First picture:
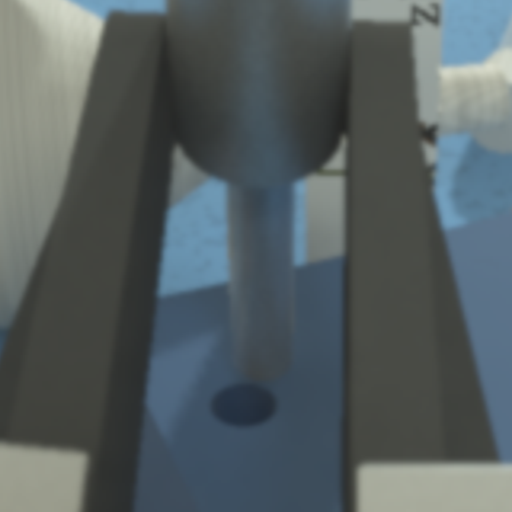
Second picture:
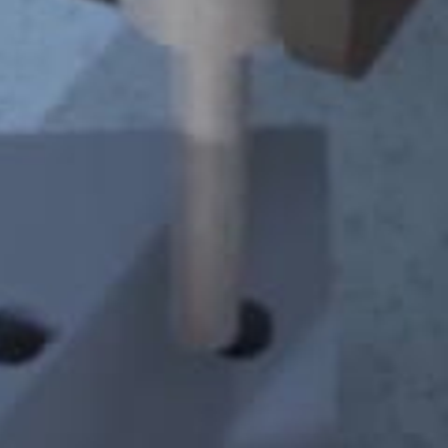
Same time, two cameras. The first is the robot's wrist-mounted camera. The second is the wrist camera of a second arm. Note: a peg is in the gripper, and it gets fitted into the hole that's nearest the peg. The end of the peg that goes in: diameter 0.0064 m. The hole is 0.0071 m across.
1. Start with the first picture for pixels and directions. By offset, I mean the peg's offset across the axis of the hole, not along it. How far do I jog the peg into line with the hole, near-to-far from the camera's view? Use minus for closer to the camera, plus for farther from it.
-2.9 mm

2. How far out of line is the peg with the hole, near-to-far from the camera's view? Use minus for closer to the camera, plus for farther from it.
+2.9 mm

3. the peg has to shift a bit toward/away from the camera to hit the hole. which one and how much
toward, 2.9 mm

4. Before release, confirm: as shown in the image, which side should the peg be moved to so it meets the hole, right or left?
Left

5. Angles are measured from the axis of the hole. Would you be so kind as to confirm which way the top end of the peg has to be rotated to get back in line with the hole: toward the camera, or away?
Away

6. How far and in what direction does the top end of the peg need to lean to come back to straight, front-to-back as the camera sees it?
16° away from the camera
